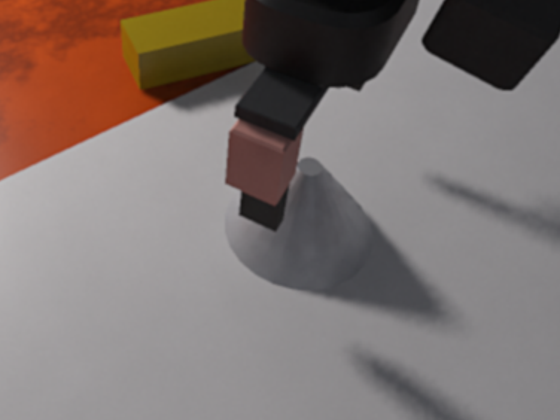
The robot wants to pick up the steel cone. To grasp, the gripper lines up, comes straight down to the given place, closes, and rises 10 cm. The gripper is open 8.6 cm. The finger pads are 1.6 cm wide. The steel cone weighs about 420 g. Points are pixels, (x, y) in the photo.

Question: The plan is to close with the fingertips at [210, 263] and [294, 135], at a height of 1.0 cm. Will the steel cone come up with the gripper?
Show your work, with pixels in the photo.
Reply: Way in: clear.
The fingers overlap it by 1.8 cm from their tips.
They meet a corner or a slope.
That's too steep for friction to hold.
Answer: No.
